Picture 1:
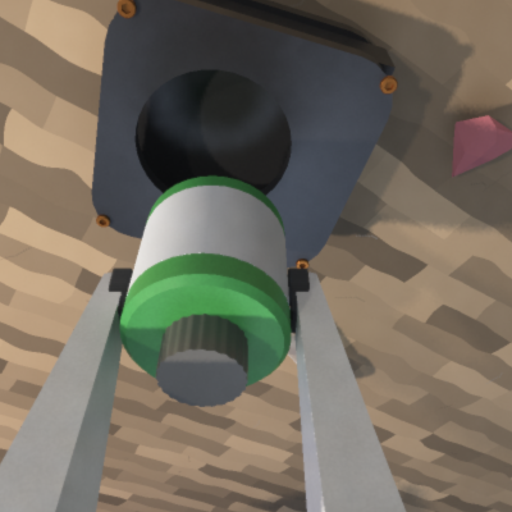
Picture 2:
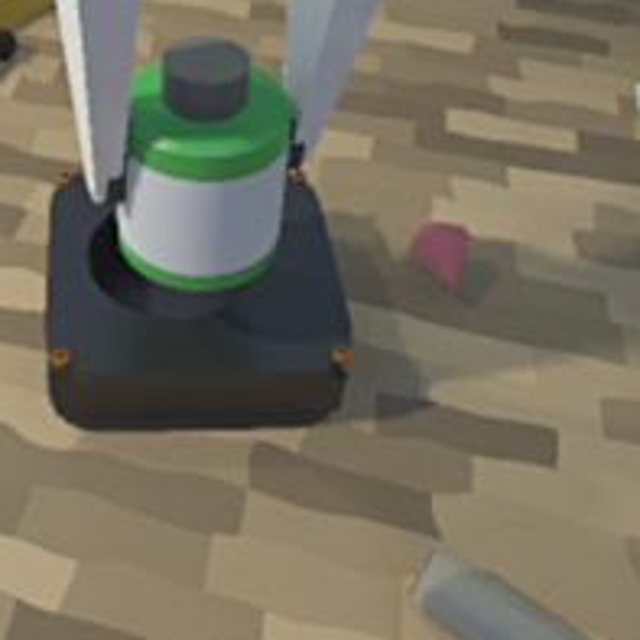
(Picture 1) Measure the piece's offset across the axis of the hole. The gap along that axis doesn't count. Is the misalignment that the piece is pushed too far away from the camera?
Yes
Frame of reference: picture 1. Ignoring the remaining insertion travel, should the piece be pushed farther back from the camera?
No.
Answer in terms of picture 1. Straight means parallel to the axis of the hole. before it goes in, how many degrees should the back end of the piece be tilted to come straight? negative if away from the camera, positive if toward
-2°
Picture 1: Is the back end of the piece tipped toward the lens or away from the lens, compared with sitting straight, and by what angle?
Toward the lens, 2°
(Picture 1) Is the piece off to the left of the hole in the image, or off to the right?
It's off to the right.
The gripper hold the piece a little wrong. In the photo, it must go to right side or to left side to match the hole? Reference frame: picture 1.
Left side
